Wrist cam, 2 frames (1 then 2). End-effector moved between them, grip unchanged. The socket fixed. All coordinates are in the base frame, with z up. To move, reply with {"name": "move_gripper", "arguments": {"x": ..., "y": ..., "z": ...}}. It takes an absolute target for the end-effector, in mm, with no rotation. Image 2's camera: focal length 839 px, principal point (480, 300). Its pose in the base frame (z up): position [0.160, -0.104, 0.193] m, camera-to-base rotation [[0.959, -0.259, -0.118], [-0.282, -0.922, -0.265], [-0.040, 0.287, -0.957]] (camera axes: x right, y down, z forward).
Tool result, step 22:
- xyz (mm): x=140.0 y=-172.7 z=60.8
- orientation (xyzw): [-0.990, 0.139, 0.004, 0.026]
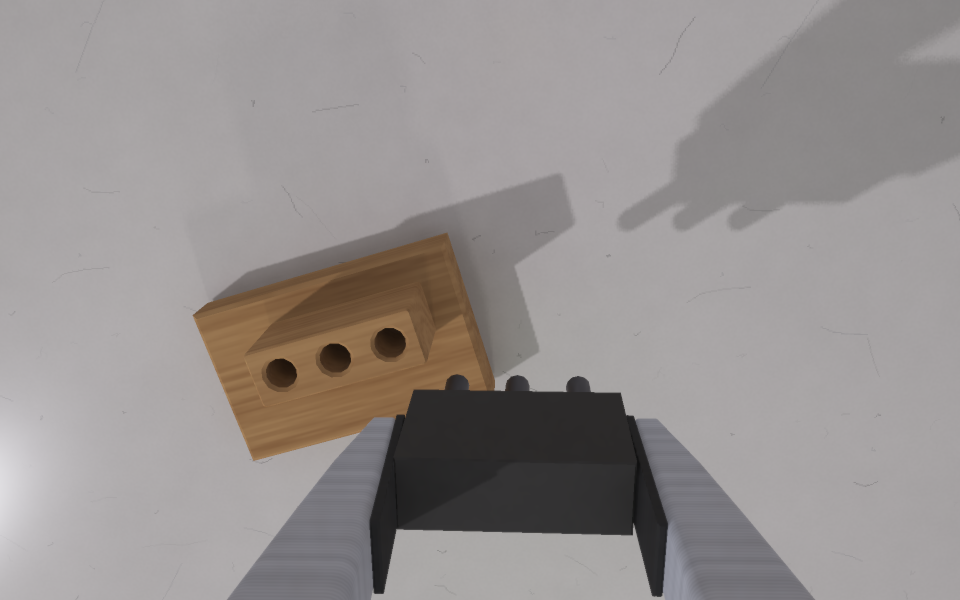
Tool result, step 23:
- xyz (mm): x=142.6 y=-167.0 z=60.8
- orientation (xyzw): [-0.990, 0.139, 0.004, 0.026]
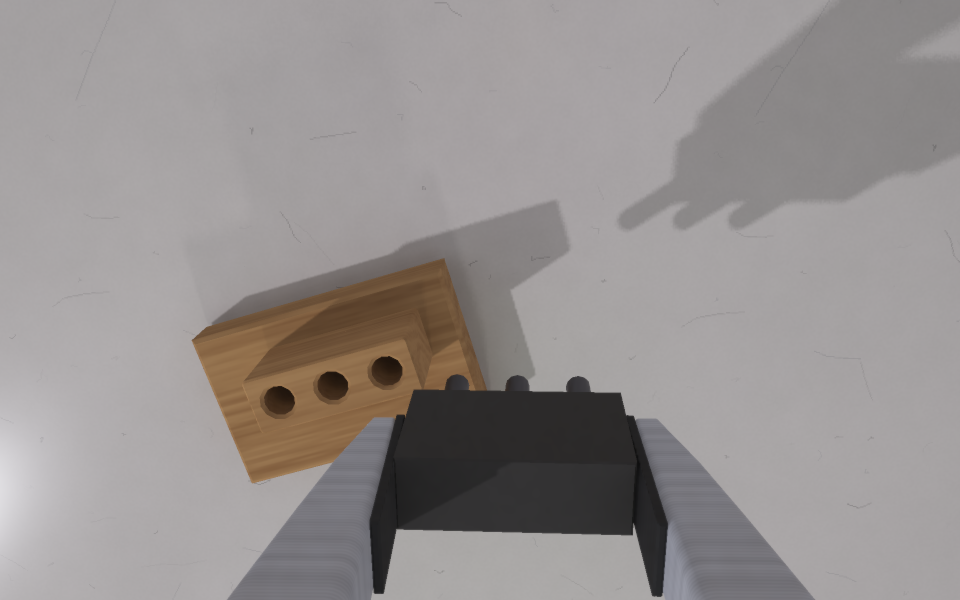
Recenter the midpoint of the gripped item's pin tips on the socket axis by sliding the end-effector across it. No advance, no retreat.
{"name": "move_gripper", "arguments": {"x": 104.9, "y": -159.0, "z": 60.8}}
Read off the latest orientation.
[-0.990, 0.139, 0.004, 0.026]
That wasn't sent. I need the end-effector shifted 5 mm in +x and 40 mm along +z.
{"name": "move_gripper", "arguments": {"x": 147.6, "y": -167.0, "z": 100.8}}
